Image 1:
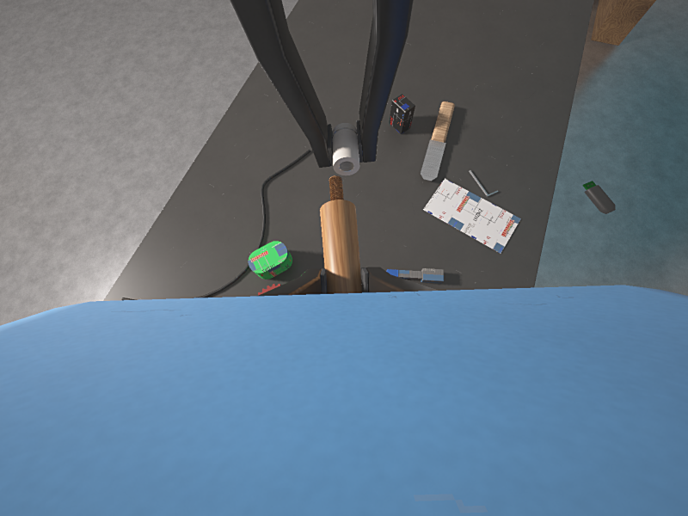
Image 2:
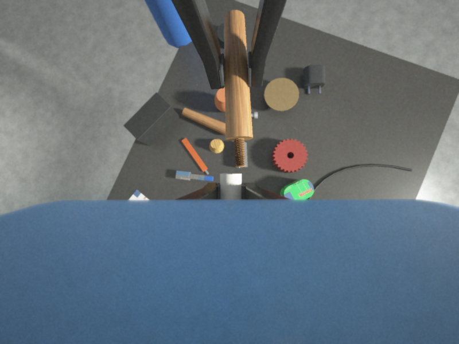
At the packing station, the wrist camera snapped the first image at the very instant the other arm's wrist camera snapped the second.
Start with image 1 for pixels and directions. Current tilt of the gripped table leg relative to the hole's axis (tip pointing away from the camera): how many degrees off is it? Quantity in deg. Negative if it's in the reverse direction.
-2
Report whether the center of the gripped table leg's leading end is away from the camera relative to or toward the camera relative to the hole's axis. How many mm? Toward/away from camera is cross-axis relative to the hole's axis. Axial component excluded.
Away, 5 mm
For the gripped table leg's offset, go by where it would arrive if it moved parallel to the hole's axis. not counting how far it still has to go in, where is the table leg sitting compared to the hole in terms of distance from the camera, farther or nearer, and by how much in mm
farther, 5 mm
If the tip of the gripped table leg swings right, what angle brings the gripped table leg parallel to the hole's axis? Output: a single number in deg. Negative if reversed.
2
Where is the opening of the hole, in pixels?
[346, 166]
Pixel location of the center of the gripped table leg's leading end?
[335, 179]
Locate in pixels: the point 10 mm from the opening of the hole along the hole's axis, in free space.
[347, 180]
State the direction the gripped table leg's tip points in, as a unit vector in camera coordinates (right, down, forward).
[-0.07, -0.92, 0.39]
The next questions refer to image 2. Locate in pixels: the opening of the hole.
[230, 173]
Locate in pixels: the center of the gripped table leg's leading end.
[240, 166]
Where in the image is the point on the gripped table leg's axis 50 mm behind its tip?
[237, 100]
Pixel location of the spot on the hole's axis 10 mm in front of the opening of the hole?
[230, 160]
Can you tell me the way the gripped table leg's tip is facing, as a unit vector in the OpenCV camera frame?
[0.04, 1.00, -0.02]
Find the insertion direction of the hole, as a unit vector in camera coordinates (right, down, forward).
[0.00, 1.00, 0.02]
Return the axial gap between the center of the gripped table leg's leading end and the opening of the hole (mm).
5 mm
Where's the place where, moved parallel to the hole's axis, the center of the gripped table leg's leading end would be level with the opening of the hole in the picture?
[240, 173]
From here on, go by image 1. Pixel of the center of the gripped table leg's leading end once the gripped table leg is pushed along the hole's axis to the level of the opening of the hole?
[335, 172]
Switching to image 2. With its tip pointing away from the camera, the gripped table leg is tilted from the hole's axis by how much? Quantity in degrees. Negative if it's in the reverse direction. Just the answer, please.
-2
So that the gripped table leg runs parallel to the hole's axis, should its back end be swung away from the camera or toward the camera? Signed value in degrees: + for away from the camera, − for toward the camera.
-2
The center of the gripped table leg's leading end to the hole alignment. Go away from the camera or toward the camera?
Toward
